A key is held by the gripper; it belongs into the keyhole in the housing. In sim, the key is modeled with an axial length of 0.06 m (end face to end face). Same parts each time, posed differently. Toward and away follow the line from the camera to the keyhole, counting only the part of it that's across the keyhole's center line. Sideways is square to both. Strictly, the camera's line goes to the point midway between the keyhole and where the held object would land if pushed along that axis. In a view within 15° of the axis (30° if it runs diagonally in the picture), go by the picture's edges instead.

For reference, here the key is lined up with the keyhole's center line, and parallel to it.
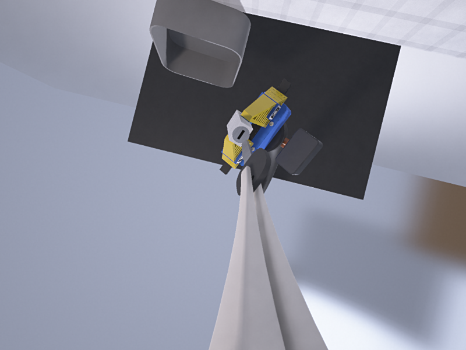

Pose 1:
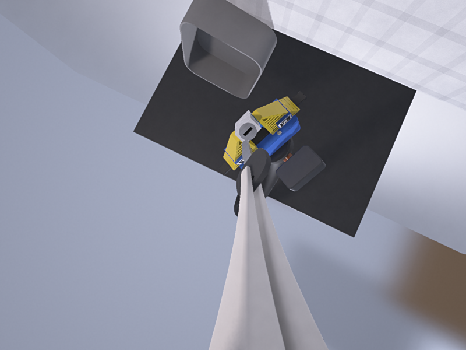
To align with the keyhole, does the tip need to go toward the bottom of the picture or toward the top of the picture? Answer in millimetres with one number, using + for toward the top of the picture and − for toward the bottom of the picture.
4.4

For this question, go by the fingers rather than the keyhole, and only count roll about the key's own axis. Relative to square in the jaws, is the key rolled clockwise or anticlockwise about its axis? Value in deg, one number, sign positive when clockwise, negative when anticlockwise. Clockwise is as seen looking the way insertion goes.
0

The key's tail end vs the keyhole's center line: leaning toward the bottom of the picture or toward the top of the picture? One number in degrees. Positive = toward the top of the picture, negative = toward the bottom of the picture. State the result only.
-4

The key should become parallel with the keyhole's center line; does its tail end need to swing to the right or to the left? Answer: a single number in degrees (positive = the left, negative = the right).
5

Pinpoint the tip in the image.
[243, 143]

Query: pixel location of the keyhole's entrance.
[247, 131]

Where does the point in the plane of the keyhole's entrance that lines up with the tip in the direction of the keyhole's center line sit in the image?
[243, 136]

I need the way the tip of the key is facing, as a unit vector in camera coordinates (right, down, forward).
[-0.07, -0.49, 0.87]

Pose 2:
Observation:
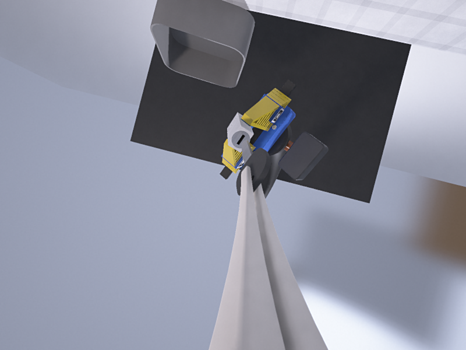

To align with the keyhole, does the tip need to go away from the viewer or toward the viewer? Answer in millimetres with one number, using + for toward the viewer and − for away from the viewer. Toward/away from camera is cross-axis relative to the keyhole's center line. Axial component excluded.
0.5

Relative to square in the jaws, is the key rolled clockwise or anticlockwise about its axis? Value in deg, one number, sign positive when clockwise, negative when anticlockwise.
0

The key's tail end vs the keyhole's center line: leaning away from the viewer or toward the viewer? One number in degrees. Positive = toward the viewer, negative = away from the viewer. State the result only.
0

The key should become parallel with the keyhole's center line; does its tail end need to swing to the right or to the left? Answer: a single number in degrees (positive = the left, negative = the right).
1

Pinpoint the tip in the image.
[243, 143]

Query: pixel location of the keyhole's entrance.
[240, 139]

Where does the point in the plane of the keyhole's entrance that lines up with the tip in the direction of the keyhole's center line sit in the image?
[242, 139]

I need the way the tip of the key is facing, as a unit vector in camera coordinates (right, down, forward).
[-0.07, -0.49, 0.87]

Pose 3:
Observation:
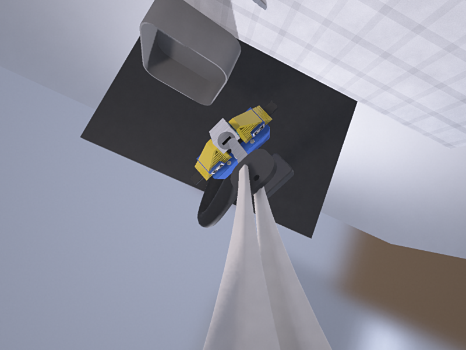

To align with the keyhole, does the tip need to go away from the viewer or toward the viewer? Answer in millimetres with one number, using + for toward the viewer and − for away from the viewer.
-1.8

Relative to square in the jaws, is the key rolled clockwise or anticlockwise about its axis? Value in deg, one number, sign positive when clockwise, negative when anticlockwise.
15

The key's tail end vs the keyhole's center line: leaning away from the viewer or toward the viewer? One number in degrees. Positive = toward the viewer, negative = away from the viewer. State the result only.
-11

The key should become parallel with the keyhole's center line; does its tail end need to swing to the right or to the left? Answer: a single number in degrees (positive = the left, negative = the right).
3

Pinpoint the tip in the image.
[229, 141]

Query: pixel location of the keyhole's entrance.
[226, 140]

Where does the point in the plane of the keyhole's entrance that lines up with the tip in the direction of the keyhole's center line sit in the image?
[227, 137]

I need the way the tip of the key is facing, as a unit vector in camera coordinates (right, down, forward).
[-0.29, -0.51, 0.81]

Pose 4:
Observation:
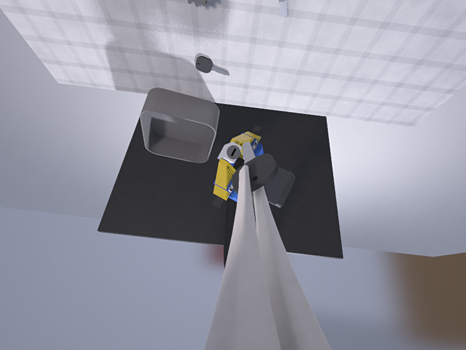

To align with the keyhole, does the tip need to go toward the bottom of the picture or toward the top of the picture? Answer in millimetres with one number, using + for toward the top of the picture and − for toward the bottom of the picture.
-2.9

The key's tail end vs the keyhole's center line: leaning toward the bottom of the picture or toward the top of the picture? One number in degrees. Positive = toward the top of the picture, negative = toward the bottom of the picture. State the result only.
-26

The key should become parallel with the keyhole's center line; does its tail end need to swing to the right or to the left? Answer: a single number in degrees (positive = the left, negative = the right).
-9

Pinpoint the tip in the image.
[244, 144]

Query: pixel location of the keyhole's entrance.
[233, 152]

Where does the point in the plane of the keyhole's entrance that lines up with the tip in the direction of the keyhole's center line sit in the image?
[227, 149]

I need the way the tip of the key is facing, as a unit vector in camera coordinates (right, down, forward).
[-0.07, -0.49, 0.87]

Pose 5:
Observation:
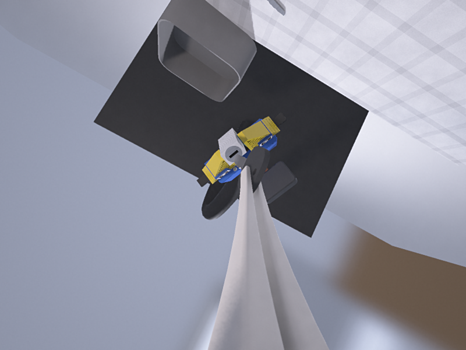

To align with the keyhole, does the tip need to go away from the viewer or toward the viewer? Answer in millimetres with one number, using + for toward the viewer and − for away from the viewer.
-1.8

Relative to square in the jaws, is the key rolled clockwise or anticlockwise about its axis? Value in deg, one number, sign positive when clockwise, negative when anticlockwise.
-6

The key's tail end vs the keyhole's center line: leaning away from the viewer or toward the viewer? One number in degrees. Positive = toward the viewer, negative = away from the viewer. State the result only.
12

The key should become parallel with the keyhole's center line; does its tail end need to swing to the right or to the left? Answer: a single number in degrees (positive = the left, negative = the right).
10

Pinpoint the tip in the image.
[235, 159]

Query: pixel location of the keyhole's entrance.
[233, 154]

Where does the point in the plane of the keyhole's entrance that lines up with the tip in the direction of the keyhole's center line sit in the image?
[233, 152]

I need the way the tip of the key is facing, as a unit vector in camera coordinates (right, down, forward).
[-0.21, -0.21, 0.96]

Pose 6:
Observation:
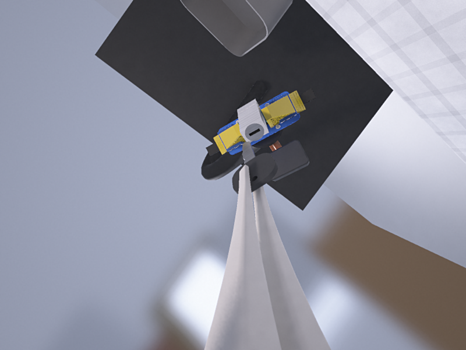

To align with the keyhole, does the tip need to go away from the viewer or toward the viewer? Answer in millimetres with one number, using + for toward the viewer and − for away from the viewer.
5.7

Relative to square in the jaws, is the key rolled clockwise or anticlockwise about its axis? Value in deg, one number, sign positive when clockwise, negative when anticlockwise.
22

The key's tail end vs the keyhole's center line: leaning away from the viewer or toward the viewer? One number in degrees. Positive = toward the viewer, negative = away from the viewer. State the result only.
9

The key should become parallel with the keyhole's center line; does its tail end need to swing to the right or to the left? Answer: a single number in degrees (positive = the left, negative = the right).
4

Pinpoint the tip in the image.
[244, 144]

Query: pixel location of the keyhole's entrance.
[254, 132]

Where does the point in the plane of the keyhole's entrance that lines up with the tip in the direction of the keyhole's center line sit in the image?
[244, 141]

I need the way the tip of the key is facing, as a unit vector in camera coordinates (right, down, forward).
[-0.07, -0.49, 0.87]

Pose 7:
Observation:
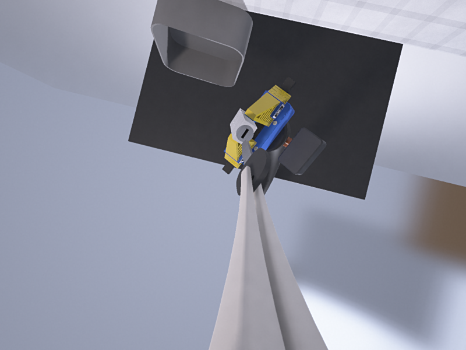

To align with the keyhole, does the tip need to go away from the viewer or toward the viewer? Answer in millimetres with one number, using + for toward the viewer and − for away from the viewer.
0.8

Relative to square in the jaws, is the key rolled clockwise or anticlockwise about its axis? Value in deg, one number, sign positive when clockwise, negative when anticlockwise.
0

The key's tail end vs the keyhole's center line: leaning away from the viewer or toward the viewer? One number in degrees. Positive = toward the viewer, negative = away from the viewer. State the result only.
0

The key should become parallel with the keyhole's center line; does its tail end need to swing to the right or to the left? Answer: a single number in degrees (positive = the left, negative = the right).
0

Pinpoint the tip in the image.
[243, 143]

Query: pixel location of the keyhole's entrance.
[244, 133]

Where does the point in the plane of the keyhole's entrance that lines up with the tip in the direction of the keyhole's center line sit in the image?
[241, 135]

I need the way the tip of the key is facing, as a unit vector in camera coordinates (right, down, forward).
[-0.07, -0.49, 0.87]
